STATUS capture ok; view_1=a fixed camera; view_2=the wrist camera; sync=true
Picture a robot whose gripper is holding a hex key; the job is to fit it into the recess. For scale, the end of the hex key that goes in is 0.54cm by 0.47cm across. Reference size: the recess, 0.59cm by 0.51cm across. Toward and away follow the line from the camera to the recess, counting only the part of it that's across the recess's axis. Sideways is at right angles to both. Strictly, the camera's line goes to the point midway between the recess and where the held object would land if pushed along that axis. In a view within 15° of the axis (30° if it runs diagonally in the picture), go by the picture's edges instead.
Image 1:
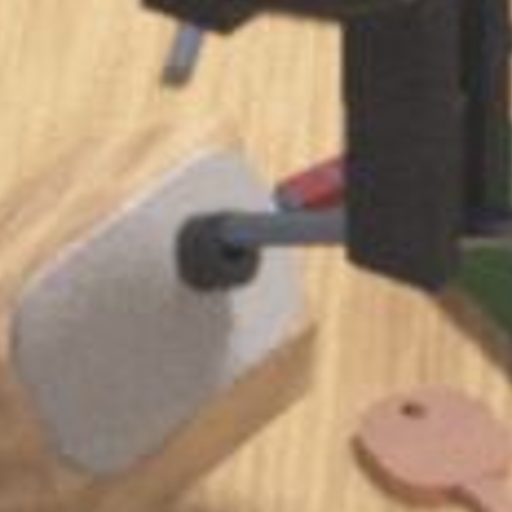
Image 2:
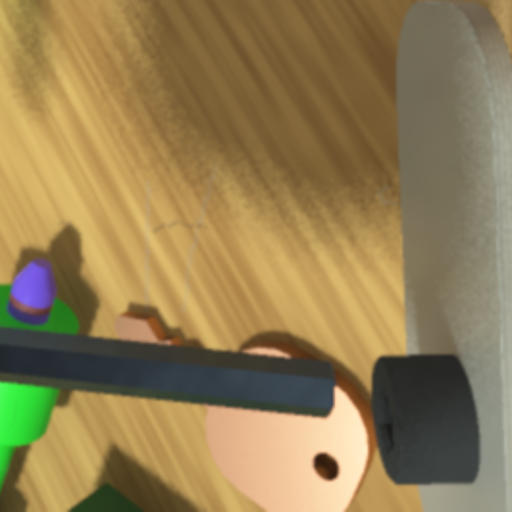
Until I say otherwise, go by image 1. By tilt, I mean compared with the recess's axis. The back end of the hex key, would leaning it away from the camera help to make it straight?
Yes
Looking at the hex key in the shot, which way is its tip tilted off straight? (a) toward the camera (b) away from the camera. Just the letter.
b
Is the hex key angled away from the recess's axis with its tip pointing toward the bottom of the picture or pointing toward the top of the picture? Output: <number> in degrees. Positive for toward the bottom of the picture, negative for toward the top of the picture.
-5.0
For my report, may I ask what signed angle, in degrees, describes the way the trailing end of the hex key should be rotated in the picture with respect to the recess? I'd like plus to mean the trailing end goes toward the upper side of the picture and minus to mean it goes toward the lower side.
+5.0°
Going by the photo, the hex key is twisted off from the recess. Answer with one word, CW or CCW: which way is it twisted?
CCW
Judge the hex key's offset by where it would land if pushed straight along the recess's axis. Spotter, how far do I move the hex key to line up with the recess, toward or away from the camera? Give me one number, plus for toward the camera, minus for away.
-6.5 mm
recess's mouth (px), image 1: (236, 248)
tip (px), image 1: (233, 230)
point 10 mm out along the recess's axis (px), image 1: (282, 242)
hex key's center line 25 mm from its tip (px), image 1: (344, 228)
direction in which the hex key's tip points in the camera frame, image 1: [-0.69, 0.06, 0.72]
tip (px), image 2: (331, 390)
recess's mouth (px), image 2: (384, 419)
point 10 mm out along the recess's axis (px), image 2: (285, 420)
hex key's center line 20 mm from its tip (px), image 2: (127, 368)
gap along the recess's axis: 6.2 mm
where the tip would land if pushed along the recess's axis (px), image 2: (395, 388)
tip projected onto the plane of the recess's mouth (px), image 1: (204, 234)
